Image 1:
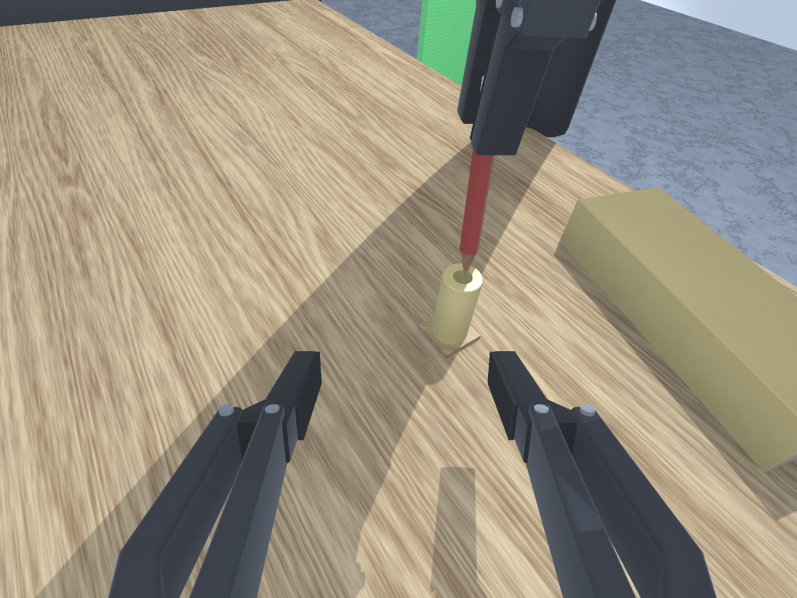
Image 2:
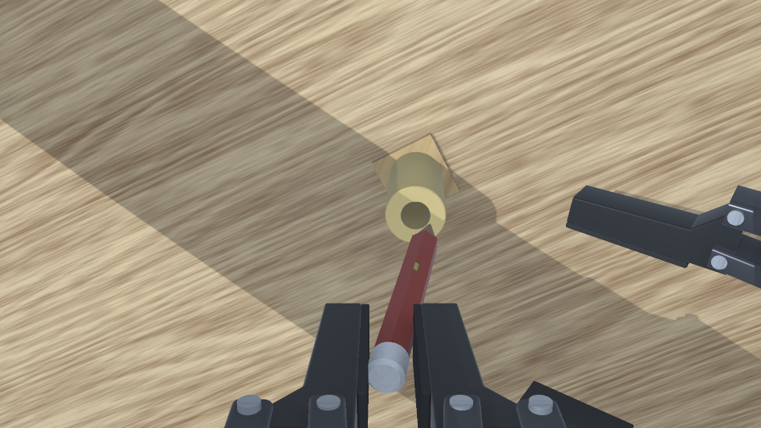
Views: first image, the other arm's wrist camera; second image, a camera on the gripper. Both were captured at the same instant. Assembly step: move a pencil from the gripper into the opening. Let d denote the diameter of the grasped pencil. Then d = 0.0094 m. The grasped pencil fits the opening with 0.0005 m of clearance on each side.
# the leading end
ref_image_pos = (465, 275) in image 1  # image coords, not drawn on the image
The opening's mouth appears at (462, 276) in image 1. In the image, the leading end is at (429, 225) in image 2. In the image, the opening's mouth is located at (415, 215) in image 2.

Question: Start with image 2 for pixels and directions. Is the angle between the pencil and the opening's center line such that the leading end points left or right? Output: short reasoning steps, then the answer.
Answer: Leading end at (429, 225)
50 mm back along its center line: (409, 293)
If it were straight, that would be at (432, 289)
The difference has a component of 23.0 px left
At about 3.6 px/mm, that's 23.0 / 3.6 = 6.4 mm
Its rear end leans asin(6.4 / 50) = 7° that way, so its leading end points right
Answer: Right
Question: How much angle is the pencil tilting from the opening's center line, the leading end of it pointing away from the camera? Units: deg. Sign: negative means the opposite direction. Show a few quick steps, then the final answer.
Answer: Leading end at (429, 225)
50 mm back along its center line: (409, 293)
If it were straight, that would be at (432, 289)
The difference has a component of 4.3 px away from the camera
At about 3.25 px/mm, that's 4.3 / 3.25 = 1.3 mm
Its rear end leans asin(1.3 / 50) = 1° that way, so its leading end points toward the camera
Answer: -1
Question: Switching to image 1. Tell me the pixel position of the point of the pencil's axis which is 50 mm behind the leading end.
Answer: (479, 181)
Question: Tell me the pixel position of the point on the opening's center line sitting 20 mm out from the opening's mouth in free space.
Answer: (470, 247)
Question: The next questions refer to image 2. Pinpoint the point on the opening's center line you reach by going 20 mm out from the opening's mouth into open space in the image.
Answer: (415, 237)
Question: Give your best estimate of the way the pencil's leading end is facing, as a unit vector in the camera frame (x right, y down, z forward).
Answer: [0.17, -0.37, 0.91]
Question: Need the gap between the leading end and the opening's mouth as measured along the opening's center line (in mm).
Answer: 5.9 mm
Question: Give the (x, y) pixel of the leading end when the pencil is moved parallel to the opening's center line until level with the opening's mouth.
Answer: (429, 218)
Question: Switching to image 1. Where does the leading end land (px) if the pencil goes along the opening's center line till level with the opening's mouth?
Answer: (462, 283)
